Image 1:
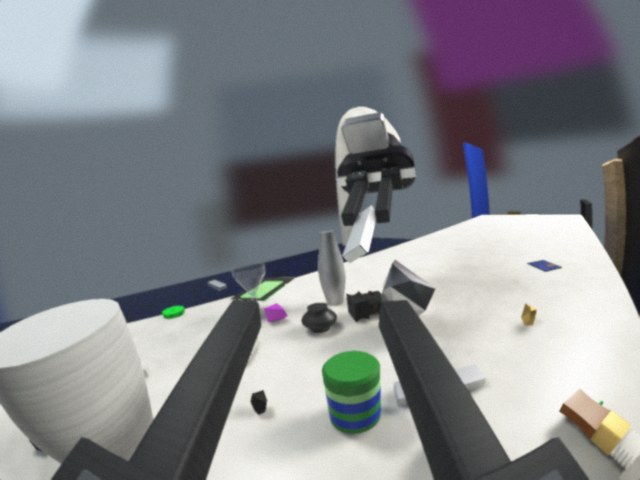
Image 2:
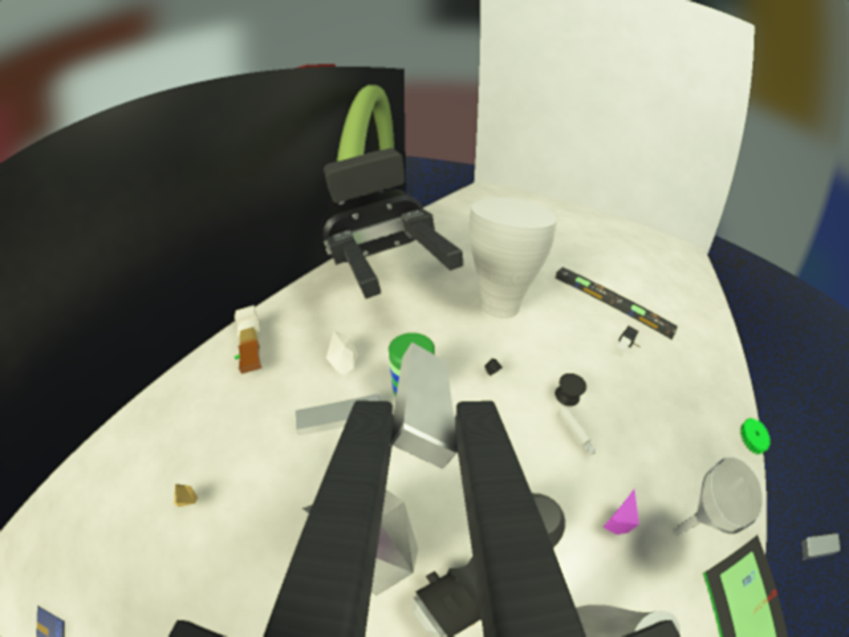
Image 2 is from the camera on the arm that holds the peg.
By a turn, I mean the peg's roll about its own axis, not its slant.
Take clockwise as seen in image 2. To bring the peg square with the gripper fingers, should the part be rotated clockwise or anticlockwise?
Anticlockwise
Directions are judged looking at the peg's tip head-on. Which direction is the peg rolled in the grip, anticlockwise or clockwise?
Anticlockwise
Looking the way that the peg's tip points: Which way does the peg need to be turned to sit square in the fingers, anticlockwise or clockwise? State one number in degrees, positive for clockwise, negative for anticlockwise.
-32
